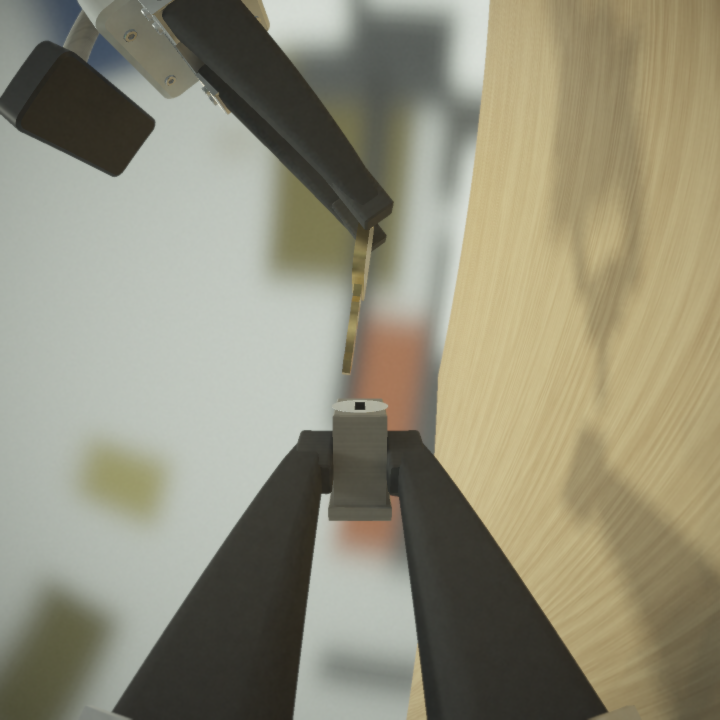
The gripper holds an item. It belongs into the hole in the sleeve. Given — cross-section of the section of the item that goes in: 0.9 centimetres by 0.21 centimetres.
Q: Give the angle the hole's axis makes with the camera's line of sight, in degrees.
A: 77.3
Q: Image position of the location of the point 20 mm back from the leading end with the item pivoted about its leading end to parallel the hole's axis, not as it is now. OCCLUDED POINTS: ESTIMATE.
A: [345, 294]
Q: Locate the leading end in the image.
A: [346, 373]
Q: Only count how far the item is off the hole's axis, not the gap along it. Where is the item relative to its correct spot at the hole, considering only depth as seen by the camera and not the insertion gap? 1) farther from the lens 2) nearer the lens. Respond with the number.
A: 2
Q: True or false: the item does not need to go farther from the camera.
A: False
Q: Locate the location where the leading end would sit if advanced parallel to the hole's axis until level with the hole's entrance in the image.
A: [346, 408]
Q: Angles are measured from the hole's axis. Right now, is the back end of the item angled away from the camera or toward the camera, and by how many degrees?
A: Away from the camera, 17.6 degrees
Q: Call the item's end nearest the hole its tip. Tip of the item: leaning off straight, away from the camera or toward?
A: Toward
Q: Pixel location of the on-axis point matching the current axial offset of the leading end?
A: [359, 372]
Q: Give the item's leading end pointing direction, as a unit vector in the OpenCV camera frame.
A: [-0.13, 0.97, -0.20]
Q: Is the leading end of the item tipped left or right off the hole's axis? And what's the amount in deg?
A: 7.8° left
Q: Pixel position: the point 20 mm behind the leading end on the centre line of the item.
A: [356, 300]
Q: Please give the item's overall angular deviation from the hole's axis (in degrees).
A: 19.3
